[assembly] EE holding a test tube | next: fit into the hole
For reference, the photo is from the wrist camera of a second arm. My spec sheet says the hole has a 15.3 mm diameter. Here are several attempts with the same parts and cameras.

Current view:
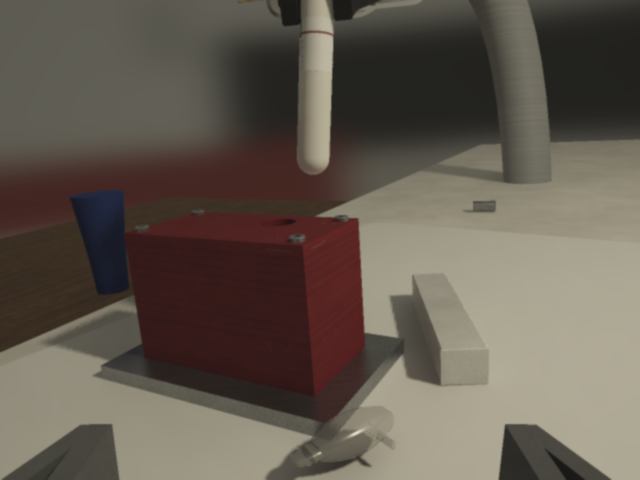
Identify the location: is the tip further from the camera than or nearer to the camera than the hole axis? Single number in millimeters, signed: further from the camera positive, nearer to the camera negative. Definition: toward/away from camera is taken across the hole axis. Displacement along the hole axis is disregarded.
11.3
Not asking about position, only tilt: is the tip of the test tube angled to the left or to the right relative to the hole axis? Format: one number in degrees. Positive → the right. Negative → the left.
-6
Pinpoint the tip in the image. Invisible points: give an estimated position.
(312, 174)
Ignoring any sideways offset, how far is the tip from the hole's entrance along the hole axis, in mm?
18.5 mm

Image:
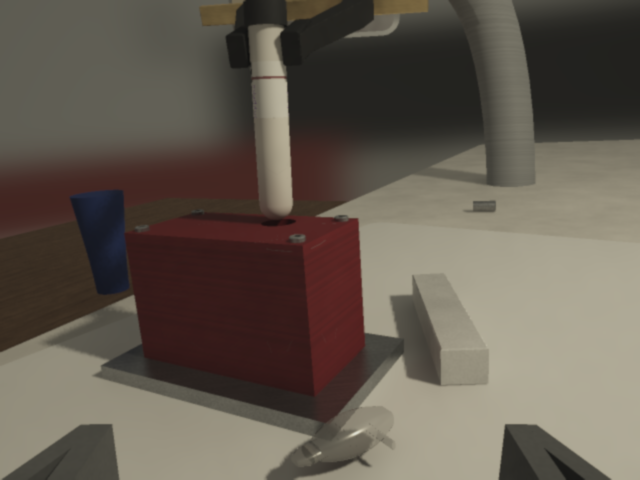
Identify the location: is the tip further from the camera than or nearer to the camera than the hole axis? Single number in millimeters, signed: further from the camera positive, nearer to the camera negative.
2.9
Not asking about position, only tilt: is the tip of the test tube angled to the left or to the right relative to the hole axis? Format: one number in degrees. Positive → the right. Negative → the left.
-2
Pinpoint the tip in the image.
(276, 219)
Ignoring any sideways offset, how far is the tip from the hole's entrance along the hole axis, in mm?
0.8 mm

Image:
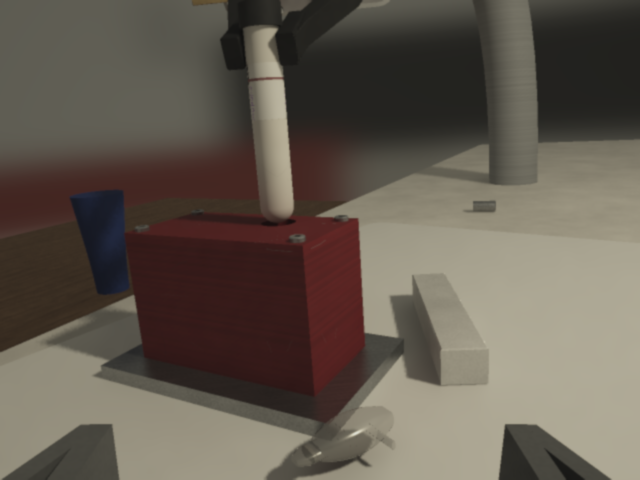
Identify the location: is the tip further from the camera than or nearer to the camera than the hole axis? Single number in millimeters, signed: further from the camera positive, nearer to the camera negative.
0.0
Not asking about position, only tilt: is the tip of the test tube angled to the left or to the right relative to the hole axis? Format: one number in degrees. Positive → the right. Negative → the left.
0
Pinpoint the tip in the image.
(278, 222)
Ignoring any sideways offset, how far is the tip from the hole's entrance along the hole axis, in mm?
0.2 mm
